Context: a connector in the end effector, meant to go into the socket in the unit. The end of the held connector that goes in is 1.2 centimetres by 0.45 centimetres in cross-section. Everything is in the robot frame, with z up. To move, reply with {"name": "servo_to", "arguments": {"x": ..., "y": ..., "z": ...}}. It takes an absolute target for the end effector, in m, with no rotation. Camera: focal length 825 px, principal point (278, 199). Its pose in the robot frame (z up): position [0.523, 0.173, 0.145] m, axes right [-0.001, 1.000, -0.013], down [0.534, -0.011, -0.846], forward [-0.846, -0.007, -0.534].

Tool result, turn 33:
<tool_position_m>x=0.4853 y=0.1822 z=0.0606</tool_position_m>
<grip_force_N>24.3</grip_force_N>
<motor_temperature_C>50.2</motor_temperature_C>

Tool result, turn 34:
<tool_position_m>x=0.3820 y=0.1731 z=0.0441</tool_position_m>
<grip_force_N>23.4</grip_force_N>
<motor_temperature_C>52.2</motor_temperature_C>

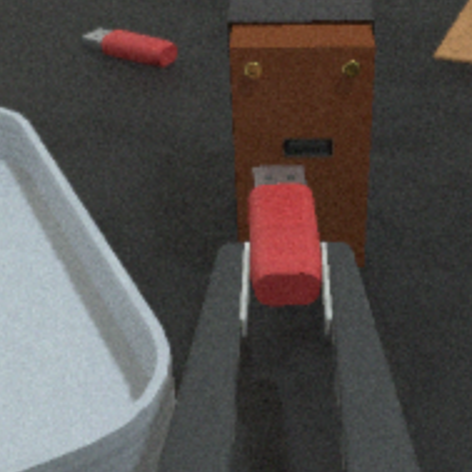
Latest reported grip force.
23.4 N

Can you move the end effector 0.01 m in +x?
{"name": "servo_to", "arguments": {"x": 0.3920, "y": 0.1731, "z": 0.0441}}

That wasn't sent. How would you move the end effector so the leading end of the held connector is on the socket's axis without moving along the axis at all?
{"name": "servo_to", "arguments": {"x": 0.3820, "y": 0.1806, "z": 0.0442}}
